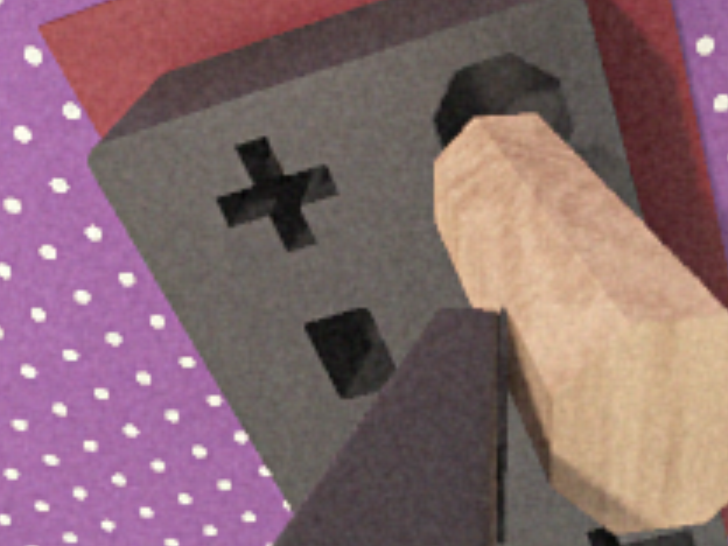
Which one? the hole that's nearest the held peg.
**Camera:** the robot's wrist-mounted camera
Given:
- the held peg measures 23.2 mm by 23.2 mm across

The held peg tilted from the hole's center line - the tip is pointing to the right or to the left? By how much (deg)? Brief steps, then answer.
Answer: Tip at x=505, y=187
50 mm back along its center line: x=593, y=317
If it were straight, that would be at x=503, y=360
The difference has a component of 88.4 px to the right
At about 8.47 px/mm, that's 88.4 / 8.47 = 10.4 mm
Its tail end leans asin(10.4 / 50) = 12° that way, so its tip points to the left
=> Left, 12 degrees
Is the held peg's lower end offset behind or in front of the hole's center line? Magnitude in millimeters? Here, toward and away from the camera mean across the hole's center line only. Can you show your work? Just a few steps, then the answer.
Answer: Tip at x=505, y=187, hole at x=503, y=126
Gap along the axis ≈ 23.7 mm
Pushed straight in, it lands at x=506, y=133
Its miss has a component of 7.5 px away from the viewer
Scale that way ≈ 5.37 px/mm
Offset = 7.5 / 5.37 = 1.4 mm
=> Behind, 1.4 mm
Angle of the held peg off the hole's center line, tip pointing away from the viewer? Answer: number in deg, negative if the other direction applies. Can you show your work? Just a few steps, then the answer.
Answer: Tip at x=505, y=187
50 mm back along its center line: x=593, y=317
If it were straight, that would be at x=503, y=360
The difference has a component of 37.4 px toward the viewer
At about 7.16 px/mm, that's 37.4 / 7.16 = 5.2 mm
Its tail end leans asin(5.2 / 50) = 6° that way, so its tip points away from the viewer
=> 6
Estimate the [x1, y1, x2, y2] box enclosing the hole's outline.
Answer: [436, 58, 571, 189]
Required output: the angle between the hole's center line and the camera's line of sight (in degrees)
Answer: 20 degrees
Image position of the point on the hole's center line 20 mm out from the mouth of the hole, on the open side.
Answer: x=503, y=170
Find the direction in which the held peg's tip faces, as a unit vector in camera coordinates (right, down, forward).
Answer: [-0.20, -0.47, 0.86]
